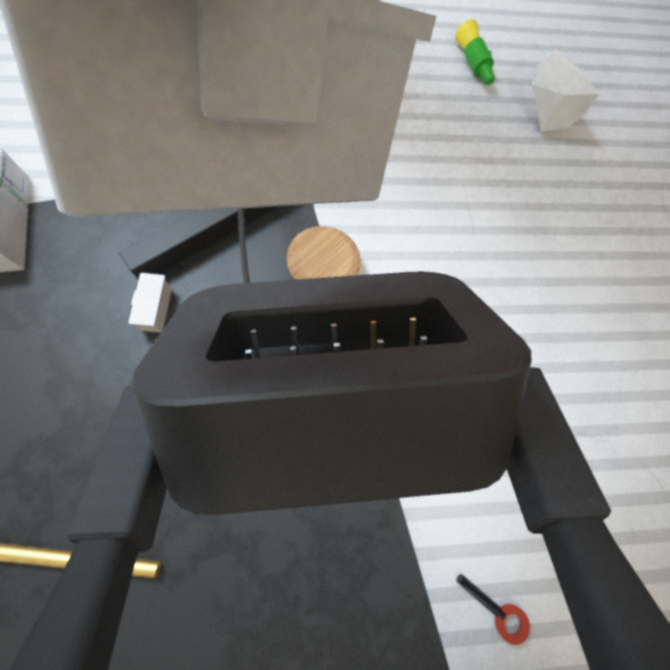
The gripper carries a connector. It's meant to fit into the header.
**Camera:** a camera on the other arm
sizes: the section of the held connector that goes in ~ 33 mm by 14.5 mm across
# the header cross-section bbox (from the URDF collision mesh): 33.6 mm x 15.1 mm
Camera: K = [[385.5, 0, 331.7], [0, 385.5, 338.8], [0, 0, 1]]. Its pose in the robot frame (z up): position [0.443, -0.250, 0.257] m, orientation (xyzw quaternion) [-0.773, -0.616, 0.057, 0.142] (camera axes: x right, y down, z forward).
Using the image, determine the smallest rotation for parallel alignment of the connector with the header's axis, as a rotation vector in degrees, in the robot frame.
[6, -13, 7]

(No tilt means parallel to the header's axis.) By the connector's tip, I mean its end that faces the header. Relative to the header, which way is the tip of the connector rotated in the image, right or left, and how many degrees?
Left, 10.7 degrees

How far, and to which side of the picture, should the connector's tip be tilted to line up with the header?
10.7° to the right

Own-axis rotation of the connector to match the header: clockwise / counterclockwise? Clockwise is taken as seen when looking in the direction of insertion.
Clockwise

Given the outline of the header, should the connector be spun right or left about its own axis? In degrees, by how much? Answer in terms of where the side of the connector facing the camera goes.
Left, 27.9 deg

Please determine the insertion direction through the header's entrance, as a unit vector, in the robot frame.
[0.71, -0.05, -0.71]

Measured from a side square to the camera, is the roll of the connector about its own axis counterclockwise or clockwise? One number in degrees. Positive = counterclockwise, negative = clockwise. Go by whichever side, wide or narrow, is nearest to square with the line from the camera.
19.5

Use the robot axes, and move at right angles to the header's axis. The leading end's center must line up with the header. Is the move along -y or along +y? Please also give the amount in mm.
+y, 11.0 mm

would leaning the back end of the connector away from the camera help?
yes

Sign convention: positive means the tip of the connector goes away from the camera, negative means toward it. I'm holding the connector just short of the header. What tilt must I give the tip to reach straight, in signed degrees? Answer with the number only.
-11.9

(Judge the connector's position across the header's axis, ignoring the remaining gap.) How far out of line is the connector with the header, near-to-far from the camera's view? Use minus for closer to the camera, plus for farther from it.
-0.9 mm

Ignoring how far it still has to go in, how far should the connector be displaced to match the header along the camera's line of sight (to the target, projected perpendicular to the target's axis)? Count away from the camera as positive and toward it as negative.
+0.9 mm

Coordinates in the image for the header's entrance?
x=334, y=325

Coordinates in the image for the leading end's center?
x=230, y=182

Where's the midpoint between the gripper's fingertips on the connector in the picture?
x=217, y=18

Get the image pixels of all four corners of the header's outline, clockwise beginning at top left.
x=224, y=311, x=436, y=296, x=472, y=341, x=202, y=362

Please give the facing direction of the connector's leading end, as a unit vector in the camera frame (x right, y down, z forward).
[-0.16, 0.77, 0.62]

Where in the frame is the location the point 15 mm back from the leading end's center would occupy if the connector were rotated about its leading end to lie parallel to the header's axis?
x=201, y=11

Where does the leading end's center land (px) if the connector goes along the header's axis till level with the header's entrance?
x=255, y=336
